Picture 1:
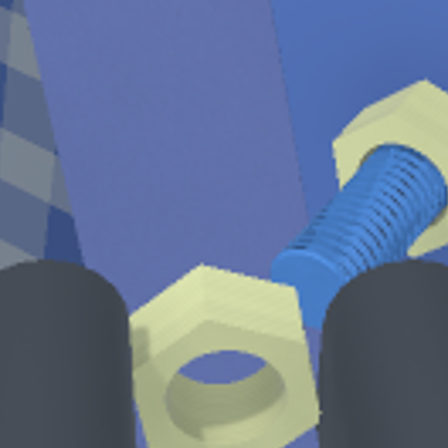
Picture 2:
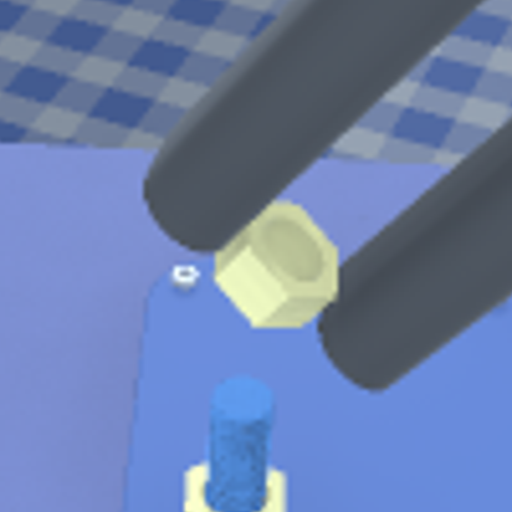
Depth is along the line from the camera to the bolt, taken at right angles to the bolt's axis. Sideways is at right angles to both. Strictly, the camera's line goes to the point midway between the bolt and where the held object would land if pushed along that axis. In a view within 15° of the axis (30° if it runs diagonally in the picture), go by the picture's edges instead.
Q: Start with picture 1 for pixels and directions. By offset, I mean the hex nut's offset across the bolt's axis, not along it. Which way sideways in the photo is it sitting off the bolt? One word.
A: left
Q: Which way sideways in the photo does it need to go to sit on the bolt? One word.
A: right
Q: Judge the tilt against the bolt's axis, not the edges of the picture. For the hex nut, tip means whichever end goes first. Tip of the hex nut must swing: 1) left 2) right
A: 2
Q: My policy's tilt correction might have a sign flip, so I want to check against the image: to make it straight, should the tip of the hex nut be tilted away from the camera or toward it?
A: The tip should be tilted toward the camera.
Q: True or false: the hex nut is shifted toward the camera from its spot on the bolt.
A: True
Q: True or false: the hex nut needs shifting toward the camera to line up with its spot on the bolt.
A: False
